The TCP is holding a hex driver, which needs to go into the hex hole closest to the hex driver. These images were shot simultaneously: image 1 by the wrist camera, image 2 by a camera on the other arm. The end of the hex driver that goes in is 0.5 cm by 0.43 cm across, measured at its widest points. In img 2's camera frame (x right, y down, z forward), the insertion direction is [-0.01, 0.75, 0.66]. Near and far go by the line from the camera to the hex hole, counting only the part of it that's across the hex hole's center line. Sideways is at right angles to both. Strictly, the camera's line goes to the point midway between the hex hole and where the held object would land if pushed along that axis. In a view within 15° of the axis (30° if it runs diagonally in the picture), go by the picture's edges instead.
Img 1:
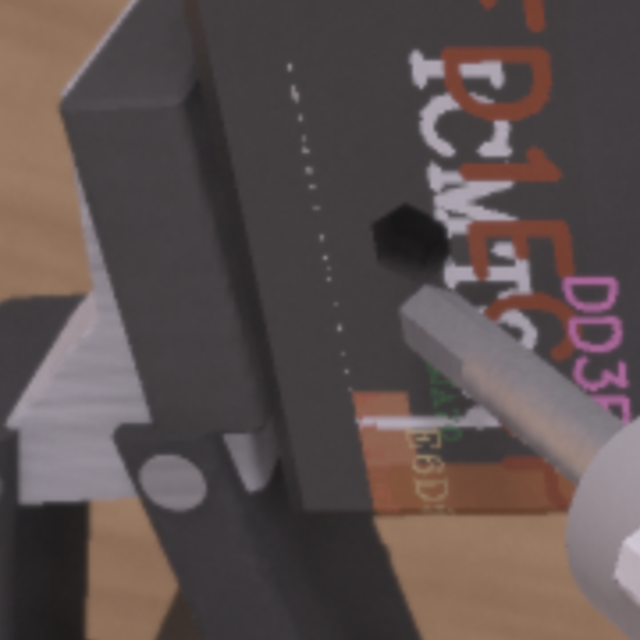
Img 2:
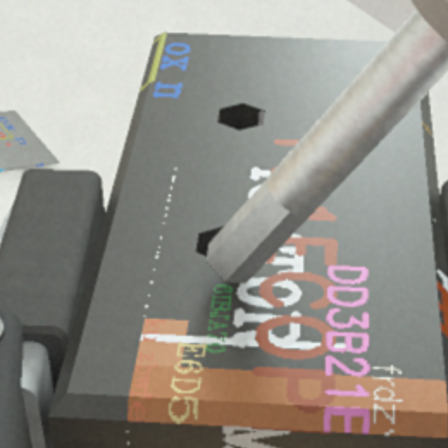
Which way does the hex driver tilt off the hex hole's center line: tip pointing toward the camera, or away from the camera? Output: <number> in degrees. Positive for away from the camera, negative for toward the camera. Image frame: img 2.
4
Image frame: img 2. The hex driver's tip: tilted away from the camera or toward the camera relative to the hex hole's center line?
Away
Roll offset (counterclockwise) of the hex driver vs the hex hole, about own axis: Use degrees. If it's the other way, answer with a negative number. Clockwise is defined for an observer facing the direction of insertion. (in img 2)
0
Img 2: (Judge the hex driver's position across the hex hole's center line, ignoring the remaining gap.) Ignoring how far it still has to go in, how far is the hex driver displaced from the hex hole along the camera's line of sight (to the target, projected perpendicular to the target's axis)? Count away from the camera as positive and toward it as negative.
-4.8 mm
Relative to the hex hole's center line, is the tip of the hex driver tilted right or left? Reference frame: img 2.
Left
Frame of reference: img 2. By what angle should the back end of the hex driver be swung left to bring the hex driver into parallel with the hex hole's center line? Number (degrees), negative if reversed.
34
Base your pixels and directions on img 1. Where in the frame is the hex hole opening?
[412, 244]
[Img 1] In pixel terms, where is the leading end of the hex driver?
[429, 316]
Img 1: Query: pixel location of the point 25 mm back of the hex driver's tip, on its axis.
[607, 460]
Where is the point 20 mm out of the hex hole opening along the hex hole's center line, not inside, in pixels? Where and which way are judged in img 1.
[360, 377]
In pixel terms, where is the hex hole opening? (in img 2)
[223, 243]
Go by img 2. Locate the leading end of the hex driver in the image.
[225, 265]
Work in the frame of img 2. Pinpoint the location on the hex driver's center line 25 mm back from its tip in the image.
[405, 70]
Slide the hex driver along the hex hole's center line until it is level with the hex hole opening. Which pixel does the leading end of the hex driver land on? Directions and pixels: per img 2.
[225, 276]
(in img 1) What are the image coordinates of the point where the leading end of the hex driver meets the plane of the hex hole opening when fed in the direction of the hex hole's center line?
[431, 308]
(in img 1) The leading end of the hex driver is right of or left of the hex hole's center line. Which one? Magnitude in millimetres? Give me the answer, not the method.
Right, 2.7 mm
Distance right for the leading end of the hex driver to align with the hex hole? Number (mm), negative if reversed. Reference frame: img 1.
-2.7
